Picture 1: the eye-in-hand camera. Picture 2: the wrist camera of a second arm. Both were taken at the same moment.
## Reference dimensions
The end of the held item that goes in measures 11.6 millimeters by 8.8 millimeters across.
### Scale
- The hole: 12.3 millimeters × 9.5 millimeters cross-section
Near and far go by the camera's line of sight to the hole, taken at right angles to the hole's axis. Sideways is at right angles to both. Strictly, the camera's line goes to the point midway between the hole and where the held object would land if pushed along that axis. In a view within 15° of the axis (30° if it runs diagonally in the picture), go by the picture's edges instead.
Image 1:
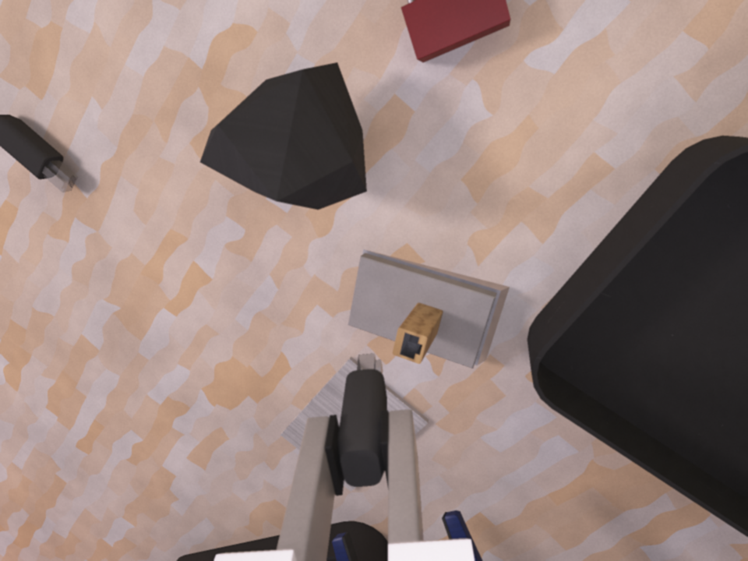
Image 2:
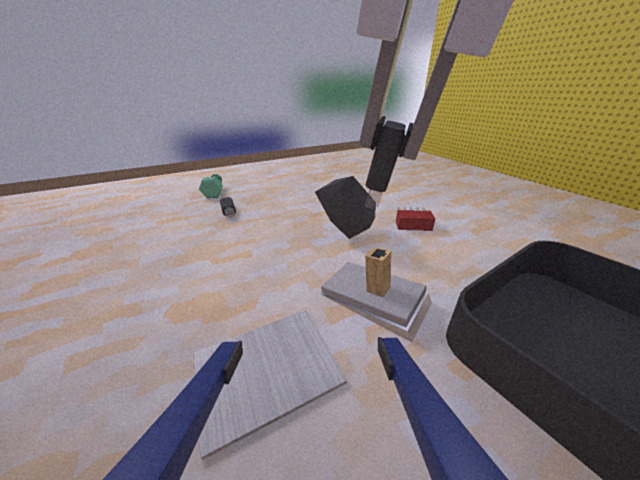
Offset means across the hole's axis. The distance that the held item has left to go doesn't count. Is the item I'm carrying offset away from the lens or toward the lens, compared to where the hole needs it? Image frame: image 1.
It's offset toward the lens.
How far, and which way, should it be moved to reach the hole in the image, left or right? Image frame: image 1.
9.6 mm right
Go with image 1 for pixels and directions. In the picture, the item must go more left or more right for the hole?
More right
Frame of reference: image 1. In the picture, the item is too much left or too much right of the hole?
Too much left
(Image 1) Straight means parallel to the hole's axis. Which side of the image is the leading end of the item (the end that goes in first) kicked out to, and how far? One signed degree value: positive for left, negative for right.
19°
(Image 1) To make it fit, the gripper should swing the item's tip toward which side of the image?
Right
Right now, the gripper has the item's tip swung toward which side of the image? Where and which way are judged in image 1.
Left
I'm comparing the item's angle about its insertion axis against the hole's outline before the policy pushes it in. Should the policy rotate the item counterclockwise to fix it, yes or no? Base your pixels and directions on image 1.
No.
